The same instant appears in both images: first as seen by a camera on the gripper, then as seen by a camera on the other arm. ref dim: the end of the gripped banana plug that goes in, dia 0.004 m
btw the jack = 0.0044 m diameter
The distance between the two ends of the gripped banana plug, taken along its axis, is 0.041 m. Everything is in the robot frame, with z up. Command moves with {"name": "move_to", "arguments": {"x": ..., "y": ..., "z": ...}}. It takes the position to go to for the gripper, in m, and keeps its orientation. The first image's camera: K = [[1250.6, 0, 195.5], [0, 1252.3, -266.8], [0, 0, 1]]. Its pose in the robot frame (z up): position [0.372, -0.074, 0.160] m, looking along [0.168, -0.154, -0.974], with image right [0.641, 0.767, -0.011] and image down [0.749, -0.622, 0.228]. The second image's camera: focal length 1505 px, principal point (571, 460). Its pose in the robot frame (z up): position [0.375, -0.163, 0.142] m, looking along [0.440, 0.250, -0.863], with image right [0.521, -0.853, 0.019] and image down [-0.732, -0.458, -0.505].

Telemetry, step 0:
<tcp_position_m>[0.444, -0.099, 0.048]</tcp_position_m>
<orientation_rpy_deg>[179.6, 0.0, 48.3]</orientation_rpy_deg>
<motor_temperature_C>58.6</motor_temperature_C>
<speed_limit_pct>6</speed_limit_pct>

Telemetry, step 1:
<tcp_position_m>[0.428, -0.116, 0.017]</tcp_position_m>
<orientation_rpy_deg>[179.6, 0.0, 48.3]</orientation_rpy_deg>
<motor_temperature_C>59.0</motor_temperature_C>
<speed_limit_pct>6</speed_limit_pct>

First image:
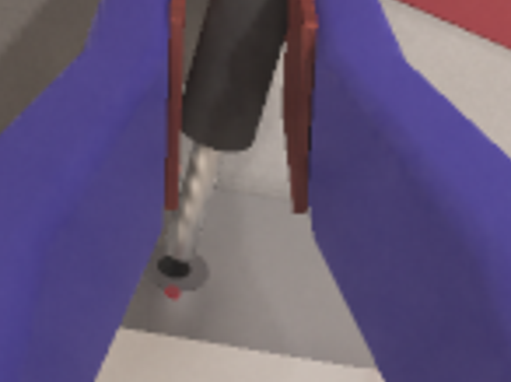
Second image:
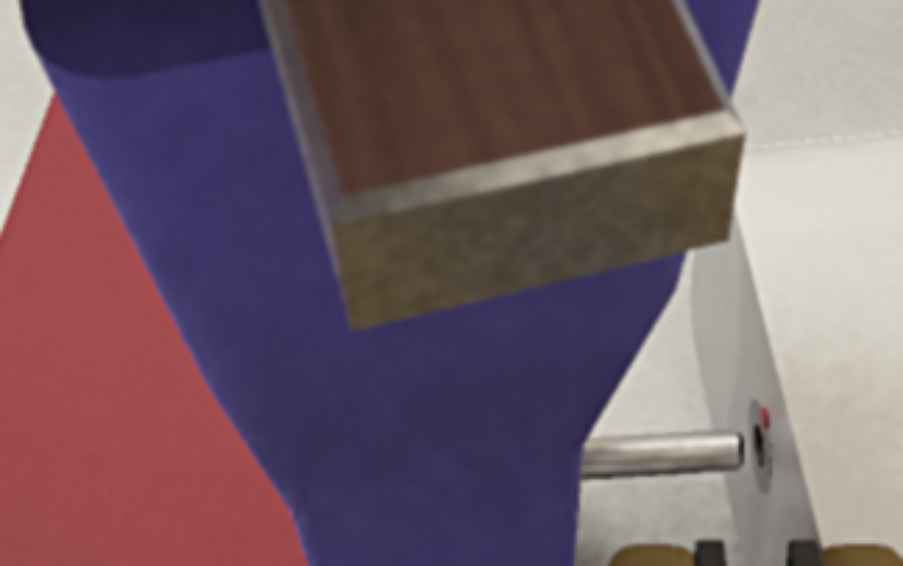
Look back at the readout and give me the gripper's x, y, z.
[0.428, -0.116, 0.017]

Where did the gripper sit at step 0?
[0.444, -0.099, 0.048]
